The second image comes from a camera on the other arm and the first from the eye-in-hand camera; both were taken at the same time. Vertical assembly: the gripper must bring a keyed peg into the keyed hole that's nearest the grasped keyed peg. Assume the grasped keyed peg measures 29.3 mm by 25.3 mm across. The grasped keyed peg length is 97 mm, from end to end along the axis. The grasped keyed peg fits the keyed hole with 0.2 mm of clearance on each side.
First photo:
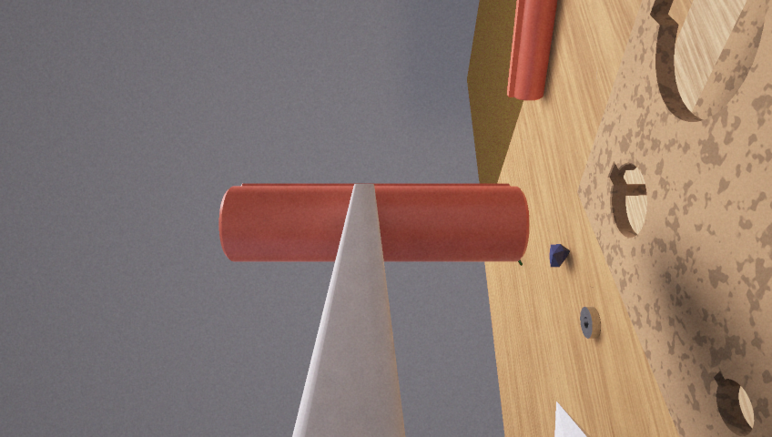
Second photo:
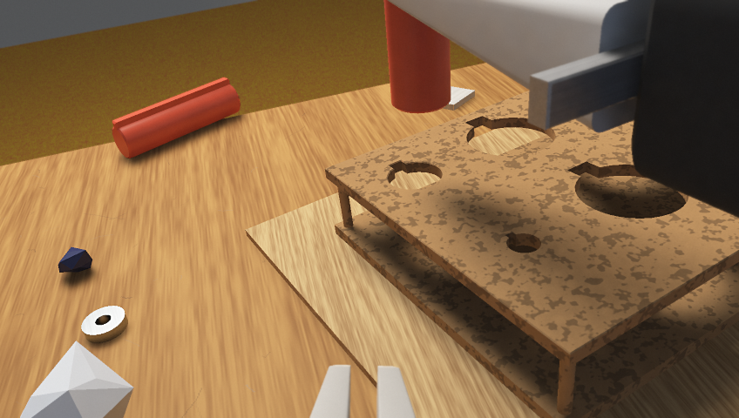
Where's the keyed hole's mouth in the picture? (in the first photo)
(627, 201)

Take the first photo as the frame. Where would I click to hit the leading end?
(519, 223)

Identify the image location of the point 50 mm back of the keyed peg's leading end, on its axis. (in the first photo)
(370, 223)

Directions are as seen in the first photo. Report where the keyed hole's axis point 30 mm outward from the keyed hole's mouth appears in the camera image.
(540, 203)

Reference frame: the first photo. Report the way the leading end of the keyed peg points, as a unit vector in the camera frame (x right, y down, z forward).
[1.00, 0.00, 0.00]

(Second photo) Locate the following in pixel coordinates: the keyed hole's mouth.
(414, 175)

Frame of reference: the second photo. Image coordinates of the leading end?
(421, 102)

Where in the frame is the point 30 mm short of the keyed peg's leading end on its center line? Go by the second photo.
(417, 32)

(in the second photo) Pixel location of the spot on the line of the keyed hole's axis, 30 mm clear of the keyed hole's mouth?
(409, 116)

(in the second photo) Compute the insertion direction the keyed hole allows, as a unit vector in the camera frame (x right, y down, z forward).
[0.12, 0.84, 0.52]

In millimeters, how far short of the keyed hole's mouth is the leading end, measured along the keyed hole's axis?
39.3 mm

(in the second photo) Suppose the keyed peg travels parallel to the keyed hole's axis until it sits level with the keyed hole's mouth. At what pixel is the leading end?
(427, 182)

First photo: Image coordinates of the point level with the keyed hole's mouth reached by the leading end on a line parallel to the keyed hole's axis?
(637, 221)

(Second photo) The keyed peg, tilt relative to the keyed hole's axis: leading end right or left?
left

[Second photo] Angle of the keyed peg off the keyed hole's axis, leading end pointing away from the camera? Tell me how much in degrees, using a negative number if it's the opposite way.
-1

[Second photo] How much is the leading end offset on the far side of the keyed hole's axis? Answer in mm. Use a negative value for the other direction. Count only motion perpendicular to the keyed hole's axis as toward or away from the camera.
-8.3
